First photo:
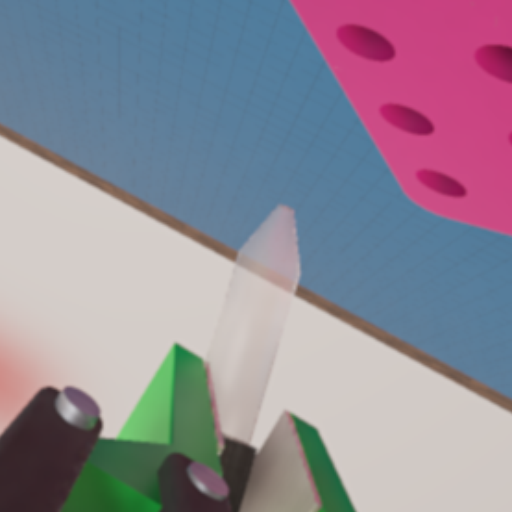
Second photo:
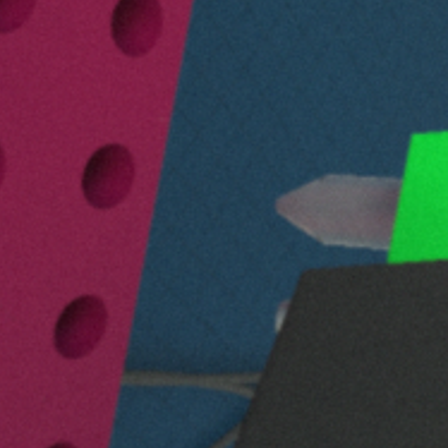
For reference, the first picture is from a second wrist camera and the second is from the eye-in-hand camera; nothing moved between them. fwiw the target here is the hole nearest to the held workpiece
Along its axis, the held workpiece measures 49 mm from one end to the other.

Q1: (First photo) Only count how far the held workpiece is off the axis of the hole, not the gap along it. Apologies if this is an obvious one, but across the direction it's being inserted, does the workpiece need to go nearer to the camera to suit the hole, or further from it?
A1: nearer

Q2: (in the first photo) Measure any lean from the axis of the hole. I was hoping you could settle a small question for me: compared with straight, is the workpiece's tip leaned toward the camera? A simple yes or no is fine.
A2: Yes

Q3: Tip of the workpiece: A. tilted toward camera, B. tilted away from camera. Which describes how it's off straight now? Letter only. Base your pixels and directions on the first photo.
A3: A

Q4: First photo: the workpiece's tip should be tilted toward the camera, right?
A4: no

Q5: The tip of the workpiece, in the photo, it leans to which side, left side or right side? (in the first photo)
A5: left

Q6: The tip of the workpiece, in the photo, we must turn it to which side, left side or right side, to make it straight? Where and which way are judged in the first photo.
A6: right

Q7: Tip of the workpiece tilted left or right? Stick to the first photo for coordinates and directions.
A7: Left
